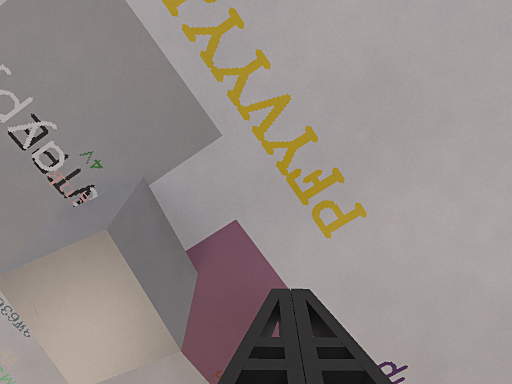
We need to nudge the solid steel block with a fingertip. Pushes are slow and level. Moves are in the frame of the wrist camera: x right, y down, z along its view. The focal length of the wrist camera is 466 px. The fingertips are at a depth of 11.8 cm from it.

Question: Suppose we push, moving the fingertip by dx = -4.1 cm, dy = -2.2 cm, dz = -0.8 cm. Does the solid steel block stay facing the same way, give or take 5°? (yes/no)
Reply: no
